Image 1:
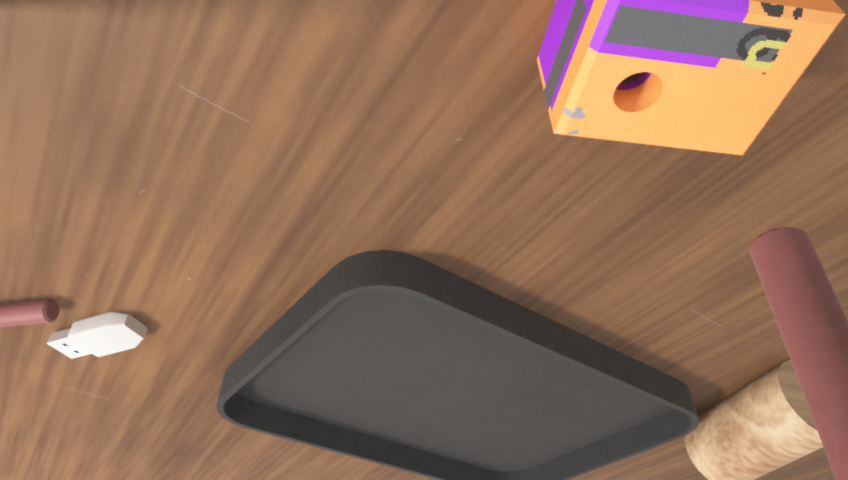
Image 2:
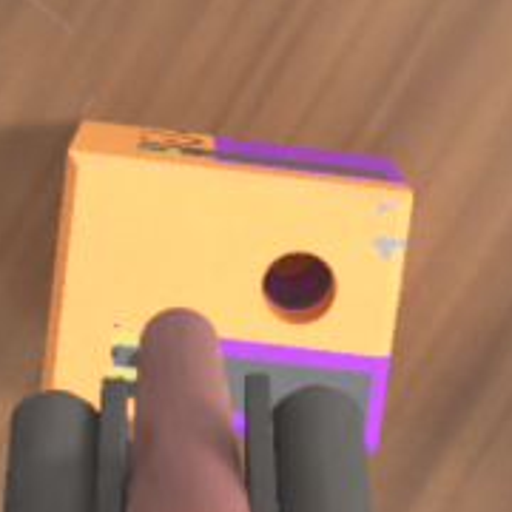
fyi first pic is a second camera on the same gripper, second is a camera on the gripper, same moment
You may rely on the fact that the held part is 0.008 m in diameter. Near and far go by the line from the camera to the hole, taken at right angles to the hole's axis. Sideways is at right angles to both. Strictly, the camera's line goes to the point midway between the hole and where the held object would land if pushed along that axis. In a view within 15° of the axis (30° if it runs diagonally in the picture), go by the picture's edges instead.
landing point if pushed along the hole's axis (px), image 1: (707, 103)
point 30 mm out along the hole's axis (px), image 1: (685, 211)
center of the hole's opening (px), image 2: (298, 288)
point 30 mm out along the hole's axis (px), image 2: (316, 357)
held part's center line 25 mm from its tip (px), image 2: (182, 405)
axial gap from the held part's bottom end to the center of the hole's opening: 34 mm
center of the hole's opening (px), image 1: (638, 92)
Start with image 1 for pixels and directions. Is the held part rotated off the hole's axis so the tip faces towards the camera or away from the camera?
towards
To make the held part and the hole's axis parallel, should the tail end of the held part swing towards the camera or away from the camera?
towards
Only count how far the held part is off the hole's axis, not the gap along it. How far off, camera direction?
10 mm too far from the camera.
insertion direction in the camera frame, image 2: [0.02, -0.16, 0.99]
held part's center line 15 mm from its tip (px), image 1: (813, 328)
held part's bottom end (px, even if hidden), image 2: (178, 345)
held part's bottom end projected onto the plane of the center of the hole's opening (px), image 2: (182, 269)
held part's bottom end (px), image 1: (776, 240)
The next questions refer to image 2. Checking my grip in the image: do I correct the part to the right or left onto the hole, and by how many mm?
Right, 14 mm
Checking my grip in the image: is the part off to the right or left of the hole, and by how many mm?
Left, 14 mm
